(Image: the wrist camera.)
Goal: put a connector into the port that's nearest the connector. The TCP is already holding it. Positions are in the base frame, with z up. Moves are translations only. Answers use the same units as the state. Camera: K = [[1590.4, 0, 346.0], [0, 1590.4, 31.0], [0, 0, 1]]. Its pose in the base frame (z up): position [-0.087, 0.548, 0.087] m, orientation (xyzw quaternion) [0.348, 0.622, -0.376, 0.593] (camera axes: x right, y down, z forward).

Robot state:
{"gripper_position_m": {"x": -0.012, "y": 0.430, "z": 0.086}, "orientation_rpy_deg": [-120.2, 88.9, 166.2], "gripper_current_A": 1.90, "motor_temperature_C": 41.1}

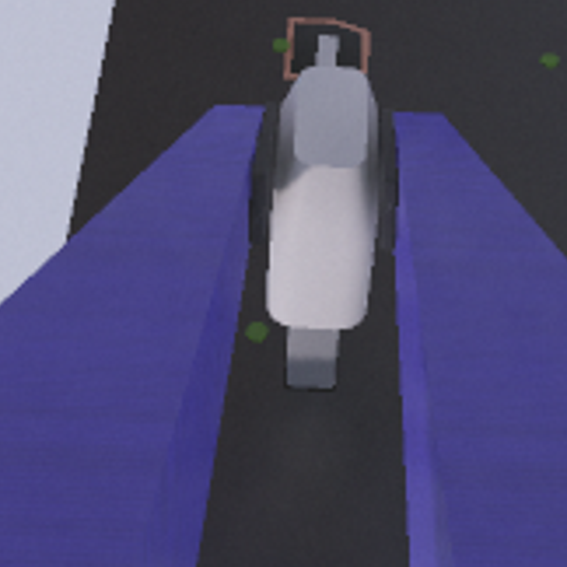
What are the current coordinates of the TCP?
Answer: {"x": -0.012, "y": 0.430, "z": 0.086}
